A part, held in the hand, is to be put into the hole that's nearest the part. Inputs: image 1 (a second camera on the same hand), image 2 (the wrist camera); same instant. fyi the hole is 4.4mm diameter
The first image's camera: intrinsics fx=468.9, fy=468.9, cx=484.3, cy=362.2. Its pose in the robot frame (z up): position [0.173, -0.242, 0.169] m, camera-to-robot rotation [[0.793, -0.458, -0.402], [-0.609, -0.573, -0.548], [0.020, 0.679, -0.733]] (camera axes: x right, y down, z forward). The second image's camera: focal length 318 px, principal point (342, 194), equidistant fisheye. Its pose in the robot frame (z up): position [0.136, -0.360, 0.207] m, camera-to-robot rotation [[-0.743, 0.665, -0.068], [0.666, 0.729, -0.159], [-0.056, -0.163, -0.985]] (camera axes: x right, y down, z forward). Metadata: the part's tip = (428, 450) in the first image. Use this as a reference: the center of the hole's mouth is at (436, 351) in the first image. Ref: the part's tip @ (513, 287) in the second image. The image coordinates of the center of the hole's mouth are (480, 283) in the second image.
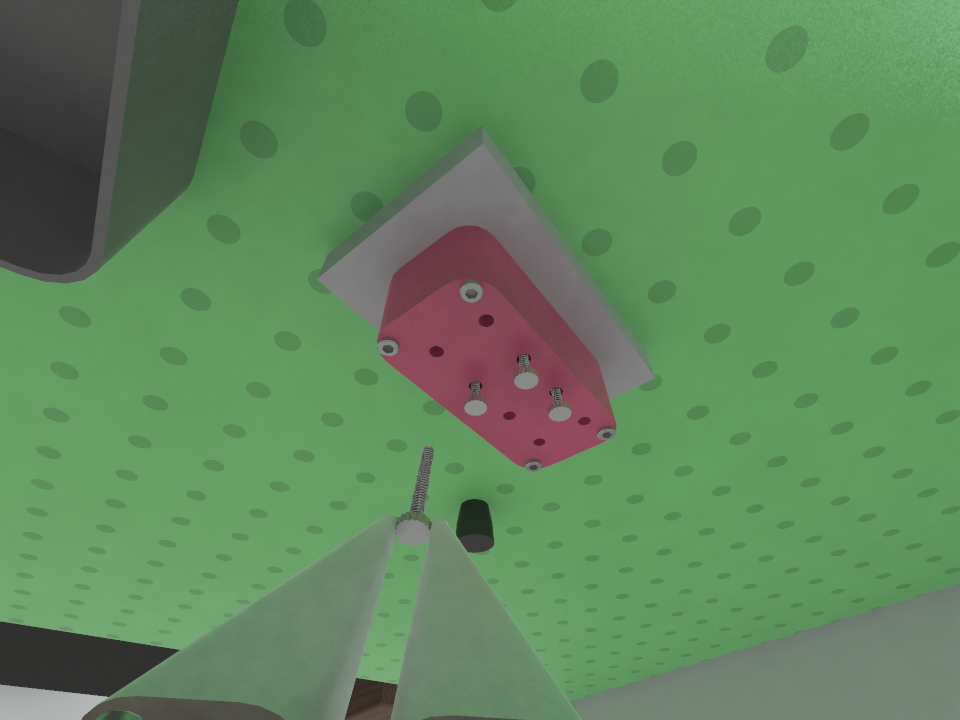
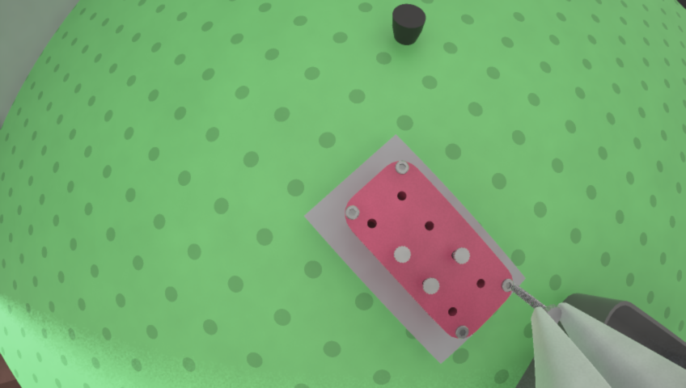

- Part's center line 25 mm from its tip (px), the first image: (413, 528)
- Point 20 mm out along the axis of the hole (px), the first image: (432, 401)
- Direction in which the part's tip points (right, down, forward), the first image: [0.01, -0.46, 0.89]
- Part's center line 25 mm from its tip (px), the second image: (550, 315)
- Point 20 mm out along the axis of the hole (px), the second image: (498, 288)
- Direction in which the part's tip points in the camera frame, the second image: [0.00, -0.10, 0.99]
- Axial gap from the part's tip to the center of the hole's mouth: 34 mm
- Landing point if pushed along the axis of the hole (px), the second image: (480, 279)
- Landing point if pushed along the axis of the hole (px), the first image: (436, 356)
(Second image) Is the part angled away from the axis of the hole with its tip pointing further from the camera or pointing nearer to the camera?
Nearer
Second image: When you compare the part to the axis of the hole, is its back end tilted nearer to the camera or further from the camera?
Further
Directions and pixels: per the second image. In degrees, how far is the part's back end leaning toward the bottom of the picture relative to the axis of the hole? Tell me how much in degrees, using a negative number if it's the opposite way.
14
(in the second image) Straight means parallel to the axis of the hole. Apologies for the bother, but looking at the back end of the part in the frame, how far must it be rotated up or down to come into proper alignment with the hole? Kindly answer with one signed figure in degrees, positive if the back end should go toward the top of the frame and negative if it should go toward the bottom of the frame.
+14°
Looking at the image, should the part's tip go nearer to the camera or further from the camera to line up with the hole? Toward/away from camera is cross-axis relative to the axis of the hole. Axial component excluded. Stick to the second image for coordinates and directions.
Further
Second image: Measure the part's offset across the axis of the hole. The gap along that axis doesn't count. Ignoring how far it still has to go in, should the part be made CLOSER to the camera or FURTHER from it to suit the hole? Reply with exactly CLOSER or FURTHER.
FURTHER
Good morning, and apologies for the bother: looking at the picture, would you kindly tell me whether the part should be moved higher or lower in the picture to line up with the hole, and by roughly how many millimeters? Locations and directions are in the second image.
Lower, by 2 mm
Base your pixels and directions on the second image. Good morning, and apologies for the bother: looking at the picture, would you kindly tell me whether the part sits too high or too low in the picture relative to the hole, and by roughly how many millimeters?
Too high, by 2 mm
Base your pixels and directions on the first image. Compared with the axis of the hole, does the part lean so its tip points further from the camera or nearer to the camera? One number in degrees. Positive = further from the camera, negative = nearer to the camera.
15
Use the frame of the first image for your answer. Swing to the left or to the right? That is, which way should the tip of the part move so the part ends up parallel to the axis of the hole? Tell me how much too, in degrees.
Left, 4°
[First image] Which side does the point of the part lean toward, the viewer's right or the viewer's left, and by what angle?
The viewer's right, 4°
